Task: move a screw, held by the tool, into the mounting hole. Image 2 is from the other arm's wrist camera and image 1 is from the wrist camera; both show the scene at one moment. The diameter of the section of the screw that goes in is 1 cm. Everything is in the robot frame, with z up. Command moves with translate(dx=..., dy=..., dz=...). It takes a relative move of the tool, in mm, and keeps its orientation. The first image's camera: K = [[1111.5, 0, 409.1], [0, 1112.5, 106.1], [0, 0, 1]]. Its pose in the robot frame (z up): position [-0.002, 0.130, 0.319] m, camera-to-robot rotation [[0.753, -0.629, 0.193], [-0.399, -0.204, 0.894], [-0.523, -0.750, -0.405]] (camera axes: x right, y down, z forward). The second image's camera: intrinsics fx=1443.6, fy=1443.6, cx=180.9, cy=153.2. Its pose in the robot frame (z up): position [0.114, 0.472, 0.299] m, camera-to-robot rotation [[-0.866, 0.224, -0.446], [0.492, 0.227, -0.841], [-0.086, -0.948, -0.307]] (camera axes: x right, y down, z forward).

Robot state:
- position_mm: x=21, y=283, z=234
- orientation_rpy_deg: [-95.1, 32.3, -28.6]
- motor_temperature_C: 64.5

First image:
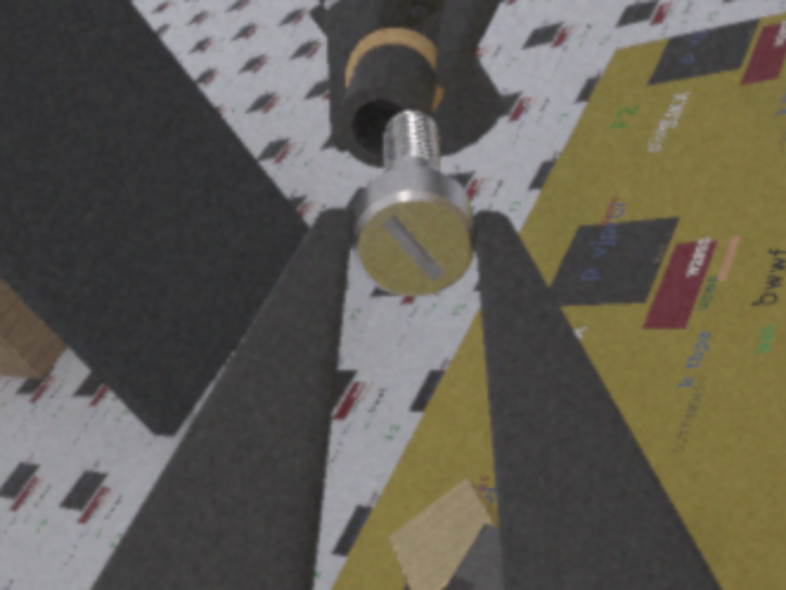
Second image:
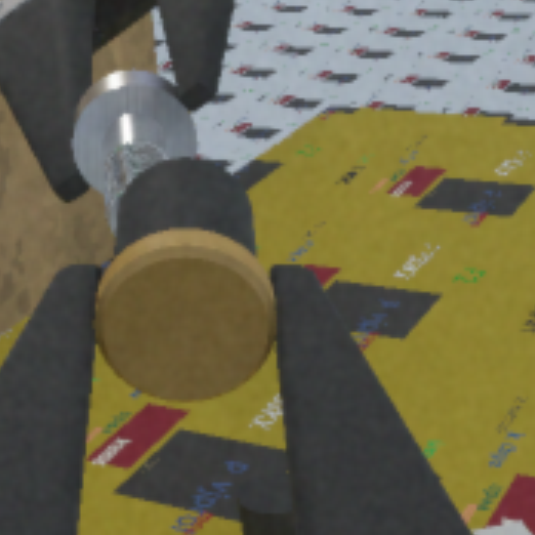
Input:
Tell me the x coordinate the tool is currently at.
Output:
21
